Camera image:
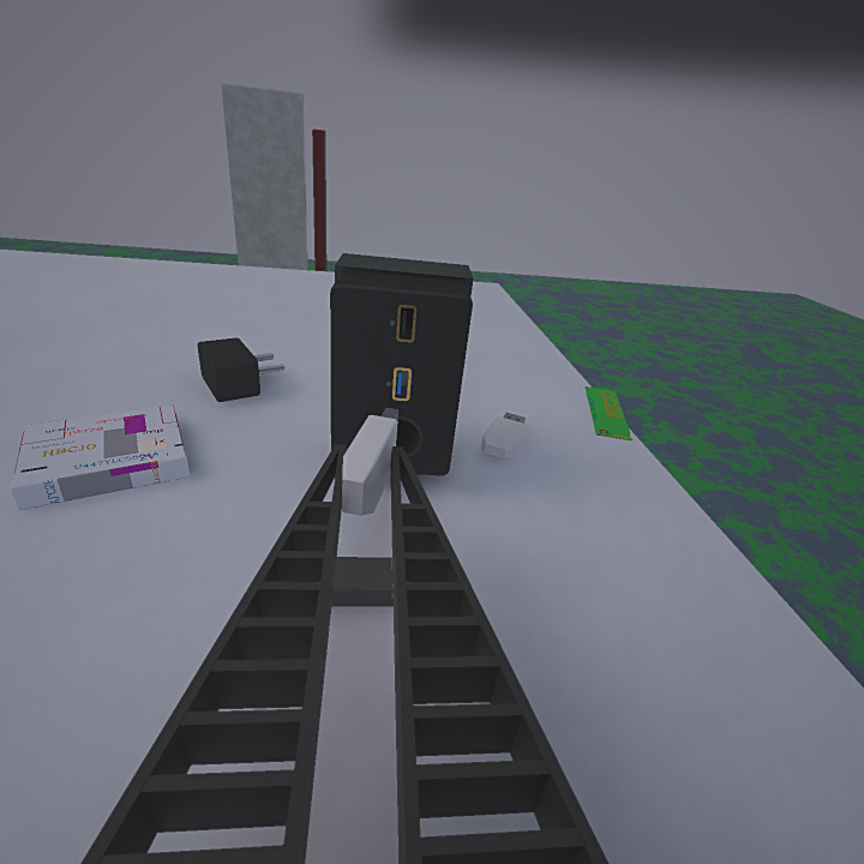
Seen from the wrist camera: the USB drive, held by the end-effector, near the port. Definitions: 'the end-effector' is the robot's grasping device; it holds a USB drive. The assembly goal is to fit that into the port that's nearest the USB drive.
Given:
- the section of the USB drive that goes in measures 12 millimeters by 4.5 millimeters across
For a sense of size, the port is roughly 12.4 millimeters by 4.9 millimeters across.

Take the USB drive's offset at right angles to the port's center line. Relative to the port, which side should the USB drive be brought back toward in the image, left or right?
Right
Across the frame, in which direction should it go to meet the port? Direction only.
right
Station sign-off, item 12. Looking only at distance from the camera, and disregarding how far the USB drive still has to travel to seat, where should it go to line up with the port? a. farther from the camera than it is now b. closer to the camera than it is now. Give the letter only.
a
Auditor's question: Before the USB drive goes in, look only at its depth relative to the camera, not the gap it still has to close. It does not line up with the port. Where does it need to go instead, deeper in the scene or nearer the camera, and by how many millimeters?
Deeper in the scene, 3 mm
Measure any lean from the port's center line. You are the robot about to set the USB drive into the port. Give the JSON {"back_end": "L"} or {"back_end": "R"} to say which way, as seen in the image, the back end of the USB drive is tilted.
{"back_end": "L"}
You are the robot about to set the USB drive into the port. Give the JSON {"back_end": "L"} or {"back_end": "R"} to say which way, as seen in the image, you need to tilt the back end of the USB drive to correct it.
{"back_end": "R"}
